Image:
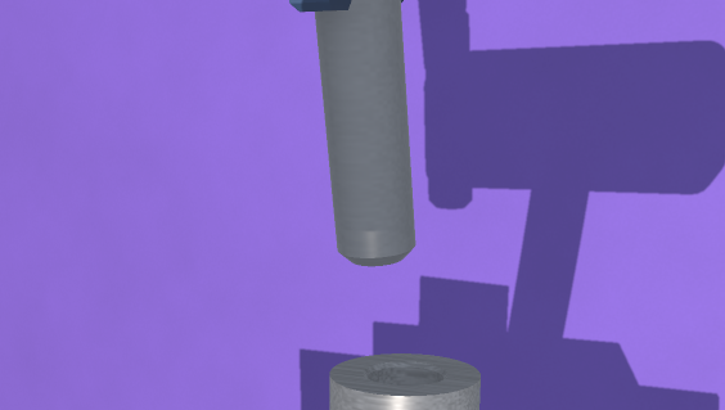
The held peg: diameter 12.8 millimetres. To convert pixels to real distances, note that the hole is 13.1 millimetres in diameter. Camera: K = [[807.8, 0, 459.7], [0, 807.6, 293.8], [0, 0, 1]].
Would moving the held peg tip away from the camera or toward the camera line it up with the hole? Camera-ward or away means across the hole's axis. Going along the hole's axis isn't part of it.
away
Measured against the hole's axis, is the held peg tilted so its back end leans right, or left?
left
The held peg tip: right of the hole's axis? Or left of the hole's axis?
left
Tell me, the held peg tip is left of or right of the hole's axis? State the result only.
left
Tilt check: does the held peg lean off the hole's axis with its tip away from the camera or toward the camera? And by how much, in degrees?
away, 8 degrees
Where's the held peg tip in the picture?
(377, 258)
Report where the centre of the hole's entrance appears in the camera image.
(405, 372)
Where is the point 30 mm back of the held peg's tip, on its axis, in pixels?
(362, 69)
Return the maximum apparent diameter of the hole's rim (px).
76 px
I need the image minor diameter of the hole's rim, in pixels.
21 px
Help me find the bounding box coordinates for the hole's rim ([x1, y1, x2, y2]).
[367, 362, 443, 384]
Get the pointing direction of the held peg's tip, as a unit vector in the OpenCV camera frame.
[0.04, 0.94, 0.33]
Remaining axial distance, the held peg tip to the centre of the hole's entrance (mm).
20.1 mm
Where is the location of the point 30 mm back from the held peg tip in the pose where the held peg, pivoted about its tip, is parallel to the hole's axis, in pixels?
(380, 69)
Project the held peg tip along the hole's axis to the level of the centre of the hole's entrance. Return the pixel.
(375, 376)
